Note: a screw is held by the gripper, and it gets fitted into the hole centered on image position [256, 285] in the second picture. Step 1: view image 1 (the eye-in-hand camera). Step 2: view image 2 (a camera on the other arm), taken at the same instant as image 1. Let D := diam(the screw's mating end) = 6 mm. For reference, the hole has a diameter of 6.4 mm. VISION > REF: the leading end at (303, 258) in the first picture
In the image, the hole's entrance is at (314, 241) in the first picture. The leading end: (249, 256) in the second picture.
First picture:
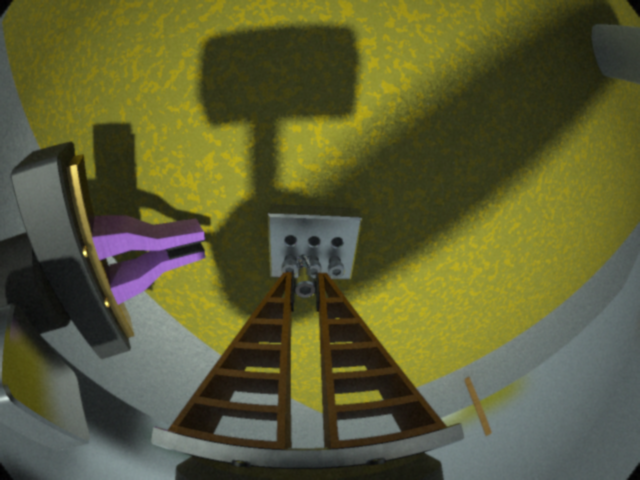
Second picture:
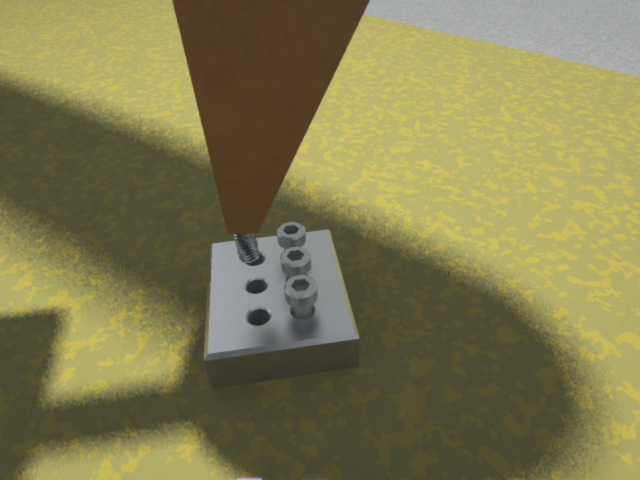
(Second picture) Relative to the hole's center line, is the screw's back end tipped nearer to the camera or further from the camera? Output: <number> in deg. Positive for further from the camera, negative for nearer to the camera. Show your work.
If it were straight, the screw would be seen about 50° from end-on
It's seen about 52° from end-on
Its back end leans 52 - 50 = 2° further from the camera, so its leading end points nearer to the camera
=> 2

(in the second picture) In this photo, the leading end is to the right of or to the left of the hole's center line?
Left

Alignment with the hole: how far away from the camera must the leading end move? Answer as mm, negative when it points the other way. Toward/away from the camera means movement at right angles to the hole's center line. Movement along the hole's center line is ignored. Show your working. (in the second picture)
The second picture: leading end at (249, 256), hole at (256, 285)
The first picture: leading end at (303, 258), hole at (314, 241)
Let g be the gap along the axis, d the offset away from the second picture's camera, and s the offset to the right in the second picture
s ≈ -0.7 mm
In the second picture it looks 8.2 mm out along the axis: 0.73 g + 0.69 d = 8.2
In the first picture it looks -5.6 mm across the axis (right is positive): 1.0 d - 0.04 s = -5.6
Solving: g = 16.6 mm, d = -5.6 mm
=> 5.6

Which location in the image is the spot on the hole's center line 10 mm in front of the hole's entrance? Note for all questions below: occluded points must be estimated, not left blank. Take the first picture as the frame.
(314, 252)

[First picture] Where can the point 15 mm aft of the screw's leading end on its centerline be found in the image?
(304, 278)

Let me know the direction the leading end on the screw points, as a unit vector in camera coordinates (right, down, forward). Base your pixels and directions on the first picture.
[-0.08, -0.50, 0.86]

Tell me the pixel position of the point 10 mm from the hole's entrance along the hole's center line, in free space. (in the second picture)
(252, 261)

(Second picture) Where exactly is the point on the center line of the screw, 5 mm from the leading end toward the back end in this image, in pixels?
(246, 242)

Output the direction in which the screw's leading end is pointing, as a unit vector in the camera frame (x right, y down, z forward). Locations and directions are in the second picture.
[0.06, 0.79, 0.60]

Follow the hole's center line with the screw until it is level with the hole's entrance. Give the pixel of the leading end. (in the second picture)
(256, 298)

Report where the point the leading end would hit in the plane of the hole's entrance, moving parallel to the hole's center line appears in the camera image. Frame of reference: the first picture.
(303, 240)

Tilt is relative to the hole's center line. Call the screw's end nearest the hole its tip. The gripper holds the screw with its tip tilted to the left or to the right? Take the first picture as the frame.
The tip is tilted to the left.
